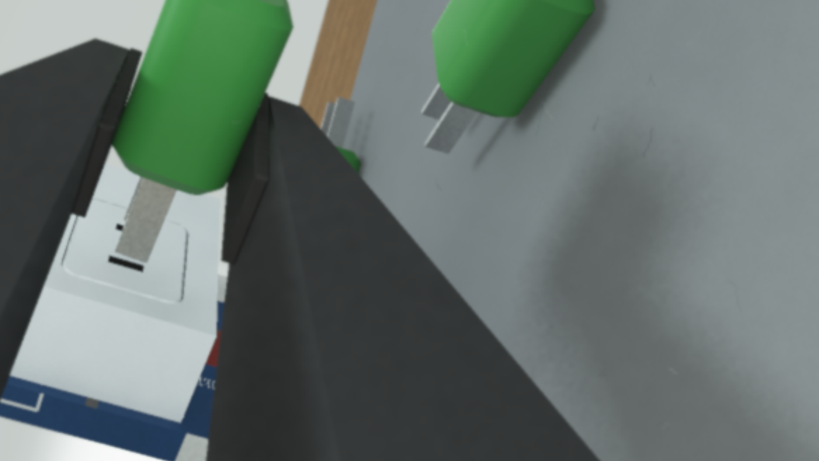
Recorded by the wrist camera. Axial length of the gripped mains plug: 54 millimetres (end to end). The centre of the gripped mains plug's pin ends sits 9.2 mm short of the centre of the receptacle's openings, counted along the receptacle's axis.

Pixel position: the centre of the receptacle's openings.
(129, 246)
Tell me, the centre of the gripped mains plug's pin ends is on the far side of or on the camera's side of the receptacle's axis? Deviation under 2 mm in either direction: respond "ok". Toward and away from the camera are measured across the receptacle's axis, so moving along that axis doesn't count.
camera's side
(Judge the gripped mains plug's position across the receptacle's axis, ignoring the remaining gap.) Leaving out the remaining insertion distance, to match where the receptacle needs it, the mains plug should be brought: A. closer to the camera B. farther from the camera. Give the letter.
B
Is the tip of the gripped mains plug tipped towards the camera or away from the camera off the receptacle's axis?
towards
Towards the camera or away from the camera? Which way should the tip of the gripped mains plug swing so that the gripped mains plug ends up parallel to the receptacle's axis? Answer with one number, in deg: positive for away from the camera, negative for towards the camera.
+3
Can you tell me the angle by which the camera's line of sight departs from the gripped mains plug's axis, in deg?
61
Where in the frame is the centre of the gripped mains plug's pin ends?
(134, 240)
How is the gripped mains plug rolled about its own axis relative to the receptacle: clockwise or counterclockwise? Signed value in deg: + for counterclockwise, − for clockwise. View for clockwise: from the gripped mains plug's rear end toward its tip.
-2
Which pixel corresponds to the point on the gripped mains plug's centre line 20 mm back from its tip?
(170, 149)
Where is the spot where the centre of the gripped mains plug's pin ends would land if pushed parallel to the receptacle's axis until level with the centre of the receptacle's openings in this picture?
(121, 279)
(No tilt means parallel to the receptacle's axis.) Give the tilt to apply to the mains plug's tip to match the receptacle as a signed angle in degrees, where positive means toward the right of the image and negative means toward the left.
+2°
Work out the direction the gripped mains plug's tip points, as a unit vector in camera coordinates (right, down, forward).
[-0.36, 0.87, 0.34]
